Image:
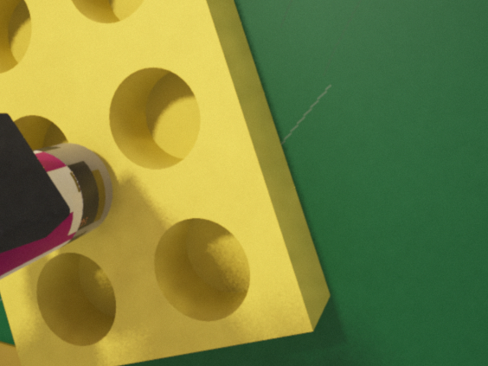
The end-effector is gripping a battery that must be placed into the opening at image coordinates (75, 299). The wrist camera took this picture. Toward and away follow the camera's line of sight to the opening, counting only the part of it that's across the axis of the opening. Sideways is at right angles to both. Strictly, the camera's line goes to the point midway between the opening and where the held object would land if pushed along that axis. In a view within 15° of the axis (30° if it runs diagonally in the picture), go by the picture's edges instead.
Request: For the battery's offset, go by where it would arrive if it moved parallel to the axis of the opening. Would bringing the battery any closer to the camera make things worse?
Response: Yes
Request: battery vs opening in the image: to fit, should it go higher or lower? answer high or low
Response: low
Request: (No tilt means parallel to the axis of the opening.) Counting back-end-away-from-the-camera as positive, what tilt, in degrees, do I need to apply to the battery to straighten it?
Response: 2 degrees
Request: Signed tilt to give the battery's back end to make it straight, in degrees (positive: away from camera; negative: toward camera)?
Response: +2°
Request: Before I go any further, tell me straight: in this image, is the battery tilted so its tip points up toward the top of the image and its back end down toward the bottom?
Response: Yes
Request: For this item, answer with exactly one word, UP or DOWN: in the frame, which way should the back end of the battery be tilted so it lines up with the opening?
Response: UP
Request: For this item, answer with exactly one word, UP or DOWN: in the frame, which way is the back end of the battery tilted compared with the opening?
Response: DOWN
